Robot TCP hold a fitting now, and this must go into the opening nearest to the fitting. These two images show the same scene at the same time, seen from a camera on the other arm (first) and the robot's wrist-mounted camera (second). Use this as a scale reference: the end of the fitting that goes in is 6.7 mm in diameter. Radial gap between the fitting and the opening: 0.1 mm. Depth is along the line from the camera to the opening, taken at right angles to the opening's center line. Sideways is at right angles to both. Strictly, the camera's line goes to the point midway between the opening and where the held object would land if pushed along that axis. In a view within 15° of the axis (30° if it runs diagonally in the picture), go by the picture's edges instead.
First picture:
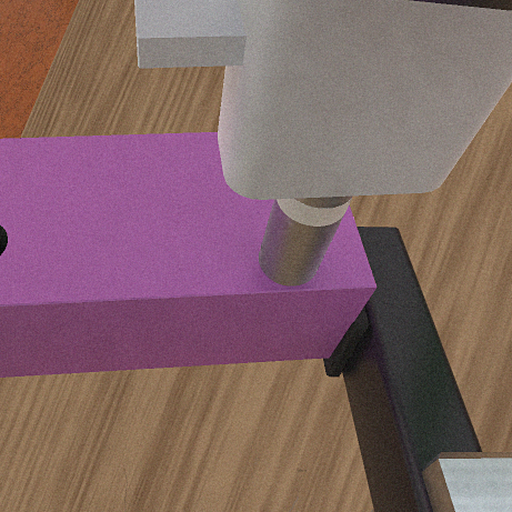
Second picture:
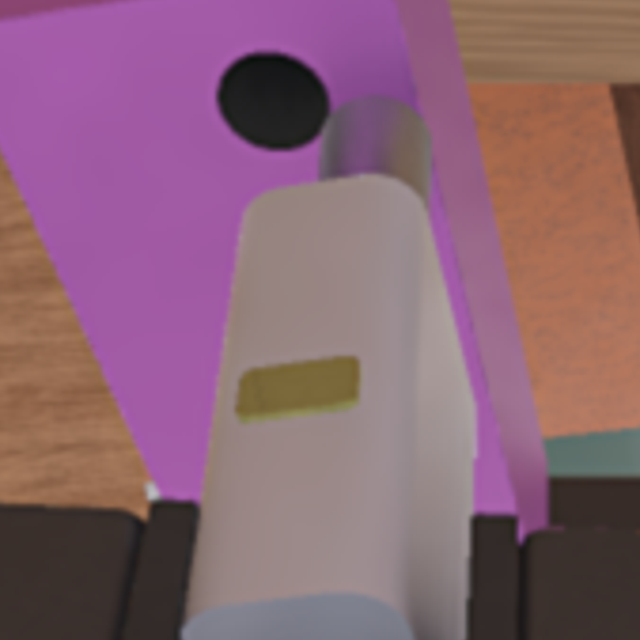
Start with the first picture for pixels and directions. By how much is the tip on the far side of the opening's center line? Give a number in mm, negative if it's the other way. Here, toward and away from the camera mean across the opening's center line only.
-6
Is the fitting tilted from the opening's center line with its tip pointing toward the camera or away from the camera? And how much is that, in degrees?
Away, 1°
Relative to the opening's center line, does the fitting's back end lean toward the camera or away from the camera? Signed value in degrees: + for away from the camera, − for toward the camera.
-1
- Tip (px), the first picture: (287, 261)
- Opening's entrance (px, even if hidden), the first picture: (295, 229)
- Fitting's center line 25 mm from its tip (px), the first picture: (360, 68)
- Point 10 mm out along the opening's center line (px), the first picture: (316, 170)
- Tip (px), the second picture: (377, 142)
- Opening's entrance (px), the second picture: (273, 102)
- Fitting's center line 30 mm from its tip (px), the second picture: (351, 494)
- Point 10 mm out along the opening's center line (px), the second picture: (255, 202)
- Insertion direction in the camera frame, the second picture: [0.02, -0.78, 0.62]
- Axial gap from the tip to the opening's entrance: 2 mm
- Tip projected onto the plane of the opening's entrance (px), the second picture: (379, 125)
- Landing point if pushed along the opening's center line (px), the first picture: (284, 270)
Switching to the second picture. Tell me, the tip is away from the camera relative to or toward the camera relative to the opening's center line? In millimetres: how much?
0 mm
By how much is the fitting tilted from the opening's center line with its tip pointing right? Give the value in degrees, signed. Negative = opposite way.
-1
